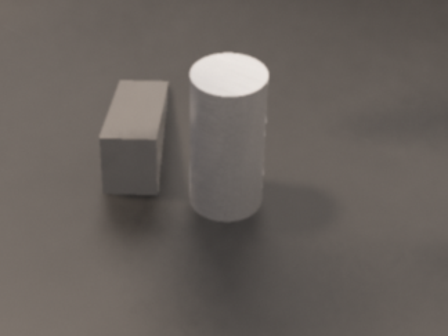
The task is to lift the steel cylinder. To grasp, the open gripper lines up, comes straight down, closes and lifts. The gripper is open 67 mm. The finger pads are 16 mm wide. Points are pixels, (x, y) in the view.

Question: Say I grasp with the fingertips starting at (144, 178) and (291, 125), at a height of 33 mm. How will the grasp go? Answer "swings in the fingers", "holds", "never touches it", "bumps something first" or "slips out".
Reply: holds
